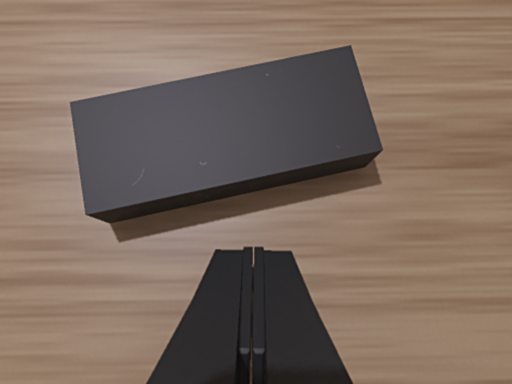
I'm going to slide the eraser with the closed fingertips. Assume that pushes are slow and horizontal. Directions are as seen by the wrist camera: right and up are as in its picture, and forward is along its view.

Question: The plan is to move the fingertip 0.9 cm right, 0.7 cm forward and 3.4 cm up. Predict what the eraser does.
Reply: It slides, and turns counterclockwise by about 30° (seen from above).

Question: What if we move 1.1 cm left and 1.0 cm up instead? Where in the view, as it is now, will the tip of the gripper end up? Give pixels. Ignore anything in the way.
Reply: (202, 227)
